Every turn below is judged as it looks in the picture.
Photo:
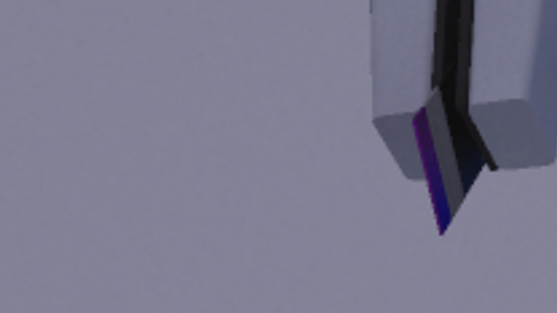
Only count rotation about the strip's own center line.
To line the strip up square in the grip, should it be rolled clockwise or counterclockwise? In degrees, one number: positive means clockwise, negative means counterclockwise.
0

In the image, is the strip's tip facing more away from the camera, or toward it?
Toward
